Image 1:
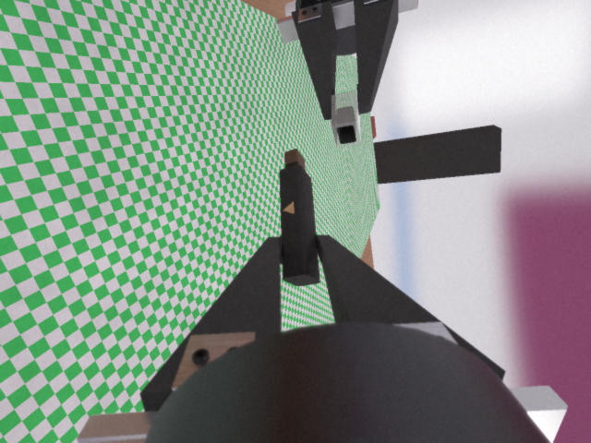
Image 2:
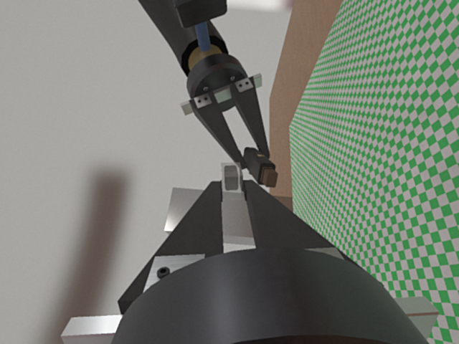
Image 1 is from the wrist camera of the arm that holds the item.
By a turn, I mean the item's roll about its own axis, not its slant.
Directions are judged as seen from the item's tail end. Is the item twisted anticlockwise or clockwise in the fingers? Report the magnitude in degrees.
27° anticlockwise
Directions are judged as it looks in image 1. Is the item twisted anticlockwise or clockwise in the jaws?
Anticlockwise
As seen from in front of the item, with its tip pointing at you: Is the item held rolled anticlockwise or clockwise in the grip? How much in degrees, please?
27° clockwise
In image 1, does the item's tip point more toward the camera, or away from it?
Away
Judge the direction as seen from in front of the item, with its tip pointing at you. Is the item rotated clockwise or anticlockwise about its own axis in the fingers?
Clockwise
